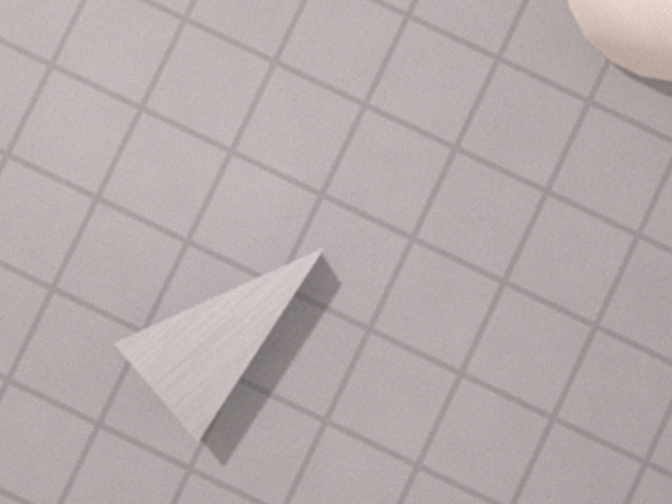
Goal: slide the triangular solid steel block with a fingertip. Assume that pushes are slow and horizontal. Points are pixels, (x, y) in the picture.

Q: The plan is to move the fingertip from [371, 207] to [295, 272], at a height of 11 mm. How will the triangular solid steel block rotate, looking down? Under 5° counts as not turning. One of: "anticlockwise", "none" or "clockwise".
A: none
